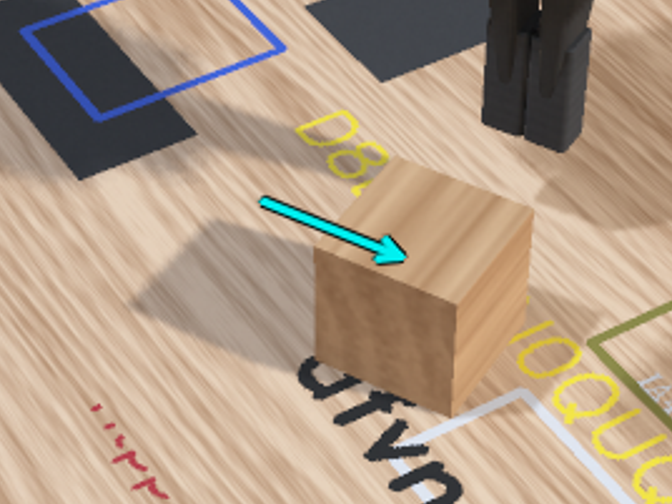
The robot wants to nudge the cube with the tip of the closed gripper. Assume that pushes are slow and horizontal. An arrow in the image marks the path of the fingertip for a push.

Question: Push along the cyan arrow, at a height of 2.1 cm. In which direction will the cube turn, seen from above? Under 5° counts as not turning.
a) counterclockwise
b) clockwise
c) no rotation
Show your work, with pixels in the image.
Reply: The push goes from [263, 201] to [400, 256].
In the image, it goes mostly right.
The center of mass is at [422, 285]. Projected to the push's height, it's at [423, 265].
The push's line passes through the center of mass.
Pushing right, through the center of mass, slides it with almost no turn.
Answer: c
